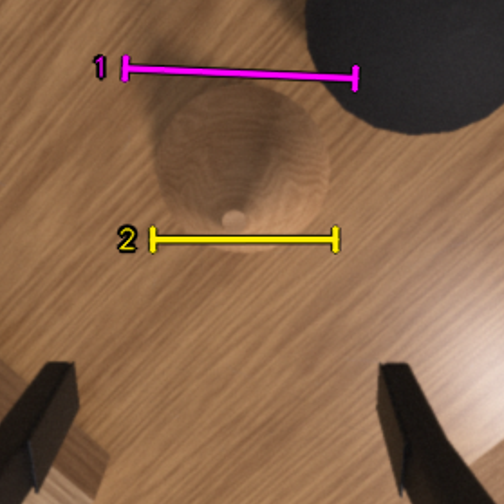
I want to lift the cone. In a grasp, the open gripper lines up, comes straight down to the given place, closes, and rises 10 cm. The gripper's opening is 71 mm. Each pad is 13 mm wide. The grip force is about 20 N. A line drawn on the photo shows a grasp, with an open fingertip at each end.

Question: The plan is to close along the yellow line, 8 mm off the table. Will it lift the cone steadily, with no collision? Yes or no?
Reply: No
